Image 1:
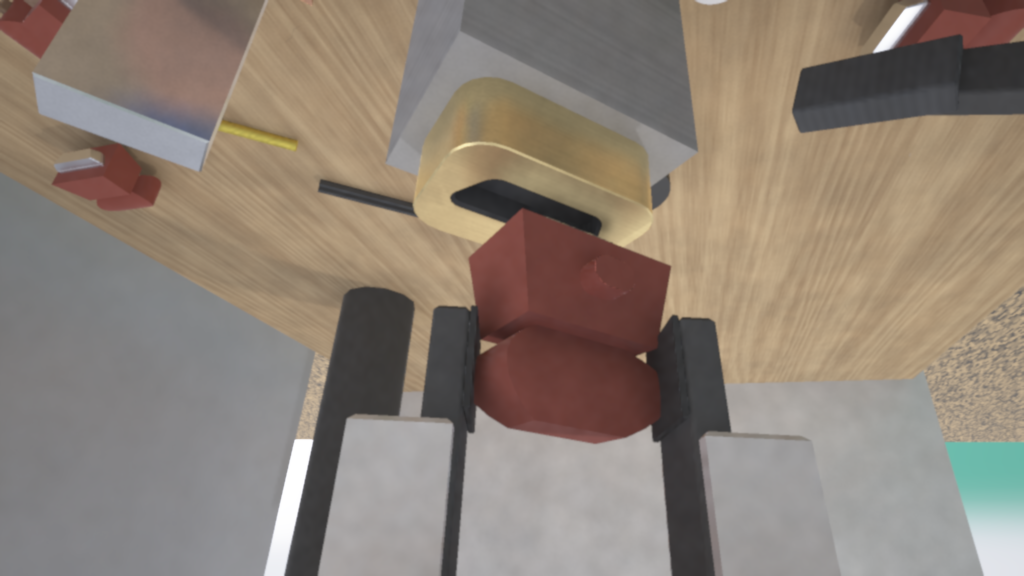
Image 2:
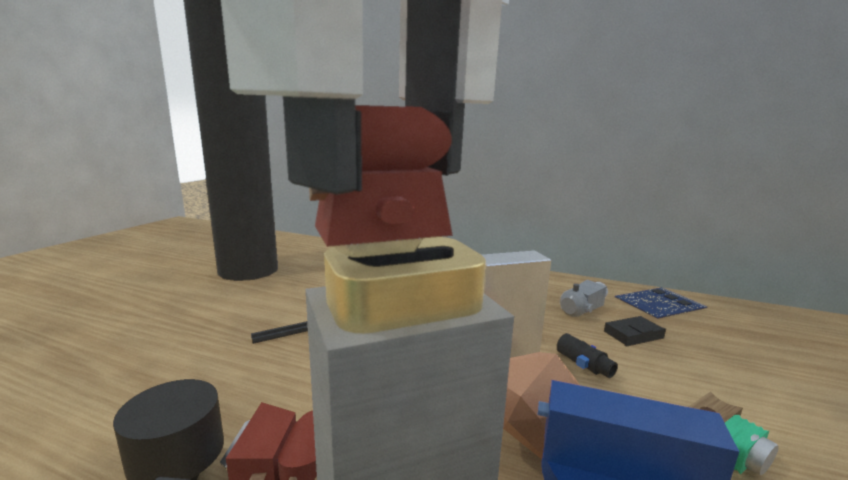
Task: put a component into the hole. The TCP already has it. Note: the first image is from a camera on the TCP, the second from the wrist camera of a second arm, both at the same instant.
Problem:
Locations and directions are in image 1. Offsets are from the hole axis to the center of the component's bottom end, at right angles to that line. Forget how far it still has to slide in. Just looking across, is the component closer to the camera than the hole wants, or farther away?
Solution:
farther away

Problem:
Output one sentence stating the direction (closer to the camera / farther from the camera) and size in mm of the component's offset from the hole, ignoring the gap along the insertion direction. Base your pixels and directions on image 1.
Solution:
The component is 3.9 mm farther from the camera.

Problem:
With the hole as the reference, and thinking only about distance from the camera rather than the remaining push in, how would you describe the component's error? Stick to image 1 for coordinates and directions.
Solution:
Further from the camera than the target

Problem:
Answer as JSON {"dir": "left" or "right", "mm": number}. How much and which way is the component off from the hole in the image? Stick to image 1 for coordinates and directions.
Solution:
{"dir": "right", "mm": 7.6}

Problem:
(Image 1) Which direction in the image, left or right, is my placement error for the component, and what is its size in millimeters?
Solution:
Right, 7.6 mm

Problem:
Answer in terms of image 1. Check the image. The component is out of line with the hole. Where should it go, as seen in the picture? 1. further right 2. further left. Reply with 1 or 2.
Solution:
2
